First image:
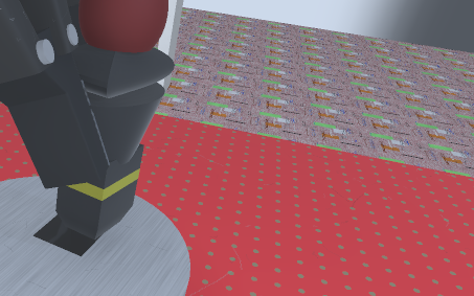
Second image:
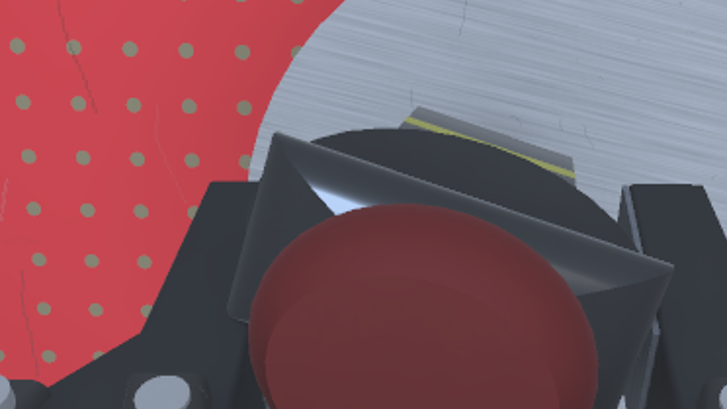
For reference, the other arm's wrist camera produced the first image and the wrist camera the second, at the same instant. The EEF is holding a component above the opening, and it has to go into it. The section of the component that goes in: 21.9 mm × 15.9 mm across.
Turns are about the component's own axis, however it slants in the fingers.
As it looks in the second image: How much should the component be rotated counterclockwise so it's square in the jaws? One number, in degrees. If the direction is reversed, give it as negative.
+17

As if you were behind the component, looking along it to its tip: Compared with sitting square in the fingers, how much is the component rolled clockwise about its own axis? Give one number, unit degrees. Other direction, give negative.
+17

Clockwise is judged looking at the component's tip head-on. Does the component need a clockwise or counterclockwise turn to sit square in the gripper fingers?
clockwise

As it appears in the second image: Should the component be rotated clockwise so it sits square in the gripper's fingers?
no

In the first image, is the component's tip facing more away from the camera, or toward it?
away
